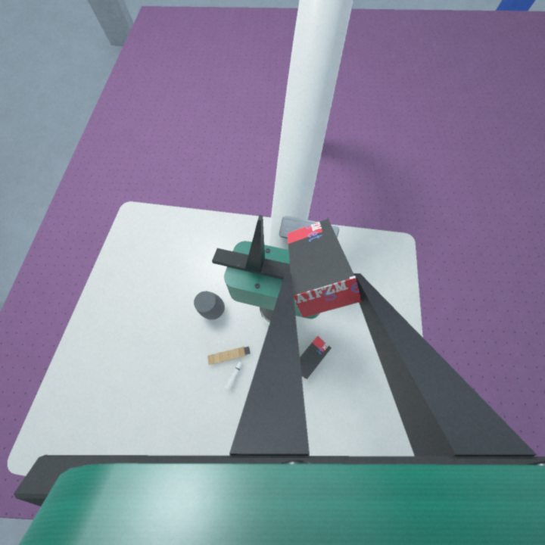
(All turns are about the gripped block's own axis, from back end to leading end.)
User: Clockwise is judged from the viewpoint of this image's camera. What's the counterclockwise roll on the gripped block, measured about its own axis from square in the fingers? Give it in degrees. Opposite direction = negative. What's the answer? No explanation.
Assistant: 22
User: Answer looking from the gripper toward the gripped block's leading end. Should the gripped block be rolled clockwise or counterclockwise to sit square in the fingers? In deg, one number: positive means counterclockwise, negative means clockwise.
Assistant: -22
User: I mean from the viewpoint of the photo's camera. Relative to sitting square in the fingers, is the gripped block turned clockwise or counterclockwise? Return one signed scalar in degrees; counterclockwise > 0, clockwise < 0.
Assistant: 22
